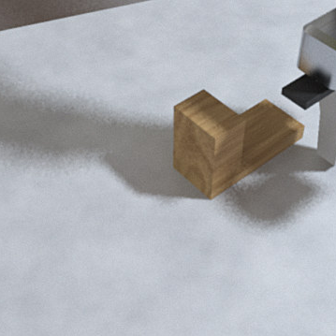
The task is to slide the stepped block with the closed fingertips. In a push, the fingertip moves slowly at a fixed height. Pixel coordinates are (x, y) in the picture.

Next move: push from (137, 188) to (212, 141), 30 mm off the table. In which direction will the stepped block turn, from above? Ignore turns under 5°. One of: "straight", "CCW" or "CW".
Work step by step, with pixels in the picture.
In the picture, it goes mostly right.
The center of mass is at (224, 142). Projected to the push's height, it's at (224, 134).
The push's line passes through the center of mass.
Pushing right, through the center of mass, slides it with almost no turn.
Answer: straight
